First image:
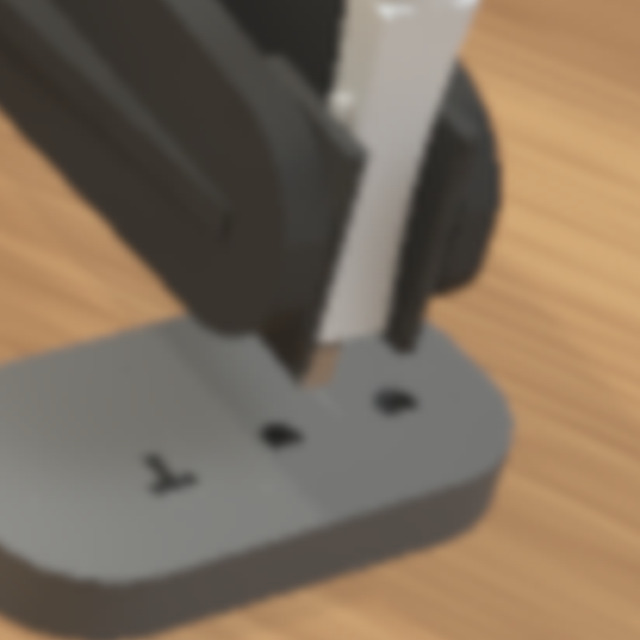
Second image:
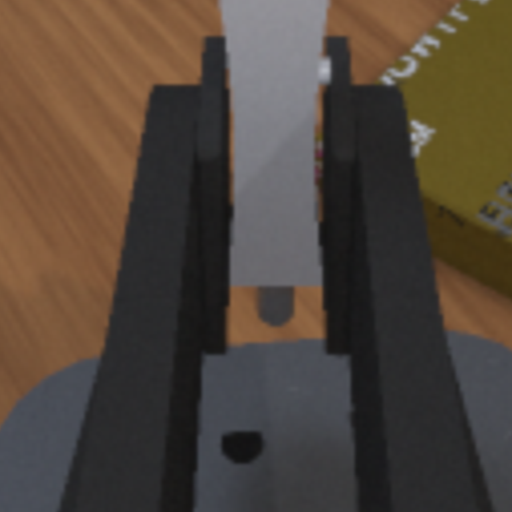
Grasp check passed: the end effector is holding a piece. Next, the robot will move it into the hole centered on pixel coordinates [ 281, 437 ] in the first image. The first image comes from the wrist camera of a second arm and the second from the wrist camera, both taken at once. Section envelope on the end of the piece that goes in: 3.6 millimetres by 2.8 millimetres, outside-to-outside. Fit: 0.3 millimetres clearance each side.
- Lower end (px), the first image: [309, 380]
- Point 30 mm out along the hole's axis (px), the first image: [353, 173]
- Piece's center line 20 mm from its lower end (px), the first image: [359, 195]
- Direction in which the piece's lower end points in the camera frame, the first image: [-0.06, 0.78, 0.63]
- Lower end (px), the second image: [275, 311]
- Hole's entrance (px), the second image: [242, 443]
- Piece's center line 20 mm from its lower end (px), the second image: [274, 155]
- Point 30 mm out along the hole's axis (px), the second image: [237, 217]
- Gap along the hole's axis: 12.0 mm
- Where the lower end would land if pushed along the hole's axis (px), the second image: [275, 393]
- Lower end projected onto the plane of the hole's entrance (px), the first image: [281, 482]
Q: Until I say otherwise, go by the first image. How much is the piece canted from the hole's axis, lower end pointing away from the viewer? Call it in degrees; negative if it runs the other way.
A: -1
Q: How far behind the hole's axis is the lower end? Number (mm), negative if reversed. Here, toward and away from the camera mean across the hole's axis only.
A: -6.3
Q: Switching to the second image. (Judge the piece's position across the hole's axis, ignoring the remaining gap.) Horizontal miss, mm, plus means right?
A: 3.3 mm
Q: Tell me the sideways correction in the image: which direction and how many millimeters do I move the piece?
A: Left, 3.3 mm
